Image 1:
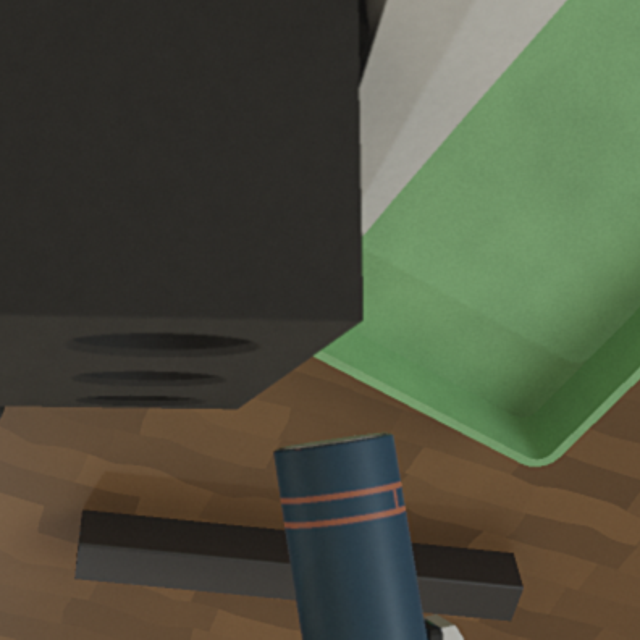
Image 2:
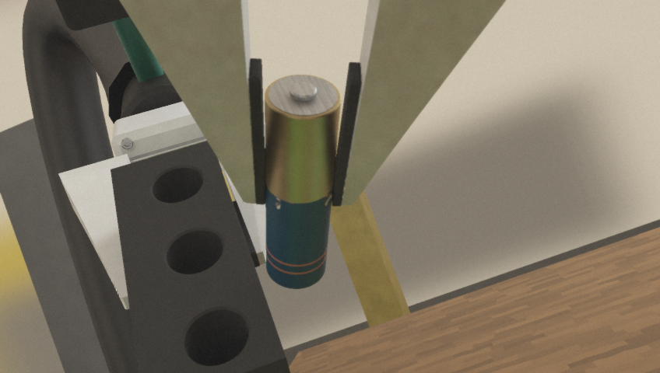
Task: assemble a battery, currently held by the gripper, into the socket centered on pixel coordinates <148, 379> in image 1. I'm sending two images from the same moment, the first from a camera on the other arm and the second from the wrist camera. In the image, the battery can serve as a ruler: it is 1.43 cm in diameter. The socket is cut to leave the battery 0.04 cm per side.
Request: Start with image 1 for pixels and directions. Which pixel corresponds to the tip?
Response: (332, 440)
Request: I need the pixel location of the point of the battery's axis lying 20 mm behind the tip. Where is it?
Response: (359, 612)
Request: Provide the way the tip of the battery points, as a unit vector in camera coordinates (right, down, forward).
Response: [-0.14, -0.98, 0.13]
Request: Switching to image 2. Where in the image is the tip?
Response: (295, 266)
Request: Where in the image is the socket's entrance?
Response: (194, 250)
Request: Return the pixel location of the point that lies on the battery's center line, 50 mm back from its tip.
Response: (303, 94)
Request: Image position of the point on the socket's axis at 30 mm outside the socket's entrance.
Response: (161, 165)
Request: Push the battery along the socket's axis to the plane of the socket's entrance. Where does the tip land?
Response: (298, 278)
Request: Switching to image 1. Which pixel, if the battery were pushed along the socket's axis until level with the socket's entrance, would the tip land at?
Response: (331, 398)
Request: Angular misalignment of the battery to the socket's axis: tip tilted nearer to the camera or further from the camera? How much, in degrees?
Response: Nearer, 4°
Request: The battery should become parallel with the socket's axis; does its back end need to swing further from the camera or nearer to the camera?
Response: Nearer
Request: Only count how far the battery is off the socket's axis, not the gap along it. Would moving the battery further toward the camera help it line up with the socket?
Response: Yes
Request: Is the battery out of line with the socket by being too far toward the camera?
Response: No
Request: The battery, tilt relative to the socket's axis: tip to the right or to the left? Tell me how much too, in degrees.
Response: Left, 9°
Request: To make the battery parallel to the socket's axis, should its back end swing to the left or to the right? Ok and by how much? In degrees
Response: Left, 9°
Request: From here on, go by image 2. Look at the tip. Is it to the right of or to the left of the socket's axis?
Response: Right
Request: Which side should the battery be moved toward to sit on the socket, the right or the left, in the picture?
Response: left
